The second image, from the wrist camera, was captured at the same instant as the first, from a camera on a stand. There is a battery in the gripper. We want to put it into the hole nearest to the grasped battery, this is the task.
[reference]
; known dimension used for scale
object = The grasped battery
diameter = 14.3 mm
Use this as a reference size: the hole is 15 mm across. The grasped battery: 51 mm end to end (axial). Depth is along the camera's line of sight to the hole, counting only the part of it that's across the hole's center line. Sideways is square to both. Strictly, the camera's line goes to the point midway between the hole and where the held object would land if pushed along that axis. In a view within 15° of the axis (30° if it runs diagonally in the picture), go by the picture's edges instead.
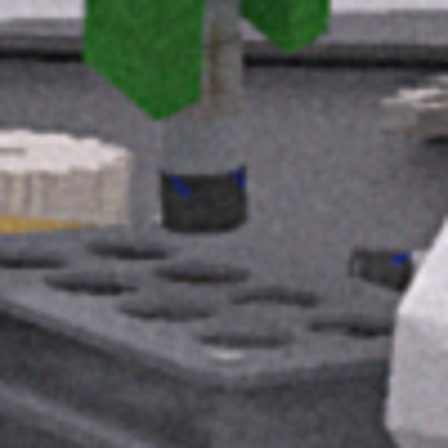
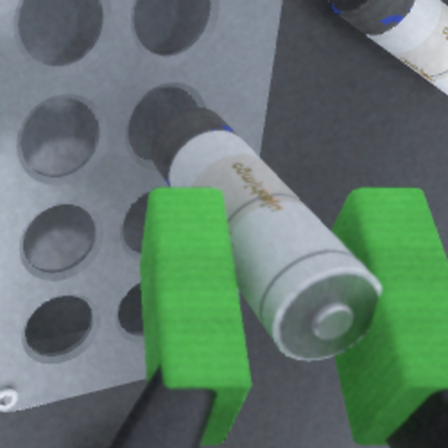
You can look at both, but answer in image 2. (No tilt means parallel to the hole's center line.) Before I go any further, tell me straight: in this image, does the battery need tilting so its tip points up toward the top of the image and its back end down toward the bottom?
No

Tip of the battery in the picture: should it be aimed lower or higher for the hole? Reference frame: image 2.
lower

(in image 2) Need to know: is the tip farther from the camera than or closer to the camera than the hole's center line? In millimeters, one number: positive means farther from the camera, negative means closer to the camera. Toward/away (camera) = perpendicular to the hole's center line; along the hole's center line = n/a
0

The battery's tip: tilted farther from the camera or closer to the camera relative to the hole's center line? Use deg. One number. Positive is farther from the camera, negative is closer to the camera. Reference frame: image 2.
5

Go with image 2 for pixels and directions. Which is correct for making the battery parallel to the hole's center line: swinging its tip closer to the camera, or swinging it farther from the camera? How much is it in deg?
Closer, 5°

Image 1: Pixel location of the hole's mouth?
[201, 273]

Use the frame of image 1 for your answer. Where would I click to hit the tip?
[205, 223]

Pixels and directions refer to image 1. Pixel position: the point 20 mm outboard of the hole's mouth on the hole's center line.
[208, 152]

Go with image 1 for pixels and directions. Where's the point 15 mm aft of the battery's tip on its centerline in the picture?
[201, 135]

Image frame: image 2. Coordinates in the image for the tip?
[188, 143]

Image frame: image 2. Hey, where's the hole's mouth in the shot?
[166, 127]

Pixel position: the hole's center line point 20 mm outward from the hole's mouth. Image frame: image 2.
[223, 168]

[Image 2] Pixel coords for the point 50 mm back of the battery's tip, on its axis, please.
[329, 318]

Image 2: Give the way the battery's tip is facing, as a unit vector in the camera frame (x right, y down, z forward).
[-0.21, -0.52, 0.83]

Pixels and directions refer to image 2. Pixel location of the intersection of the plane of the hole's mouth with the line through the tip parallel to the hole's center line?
[167, 127]

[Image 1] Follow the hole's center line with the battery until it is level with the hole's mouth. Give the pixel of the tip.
[202, 273]
